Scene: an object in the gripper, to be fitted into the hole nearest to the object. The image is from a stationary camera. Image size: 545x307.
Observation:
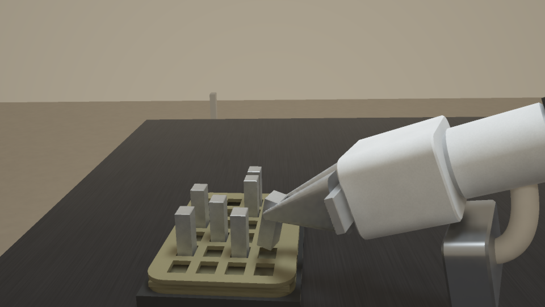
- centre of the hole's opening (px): (267, 252)
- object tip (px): (267, 243)
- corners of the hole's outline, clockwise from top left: (259, 247), (277, 247), (275, 258), (257, 258)
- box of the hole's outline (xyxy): [257, 247, 277, 258]
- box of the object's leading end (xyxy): [257, 236, 278, 250]
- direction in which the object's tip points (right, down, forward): [-0.15, 0.89, 0.43]
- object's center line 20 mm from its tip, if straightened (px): (267, 217)
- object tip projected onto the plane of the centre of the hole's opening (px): (268, 253)
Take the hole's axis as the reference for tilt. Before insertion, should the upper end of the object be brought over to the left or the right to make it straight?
left
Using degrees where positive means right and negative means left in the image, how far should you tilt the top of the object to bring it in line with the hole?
-9°
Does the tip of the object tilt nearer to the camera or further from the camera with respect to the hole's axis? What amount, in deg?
further, 8°
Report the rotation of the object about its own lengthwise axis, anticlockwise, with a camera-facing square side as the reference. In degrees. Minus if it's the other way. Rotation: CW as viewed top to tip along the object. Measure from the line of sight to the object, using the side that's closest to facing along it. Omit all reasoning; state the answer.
-19
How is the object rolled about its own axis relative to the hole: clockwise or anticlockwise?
clockwise
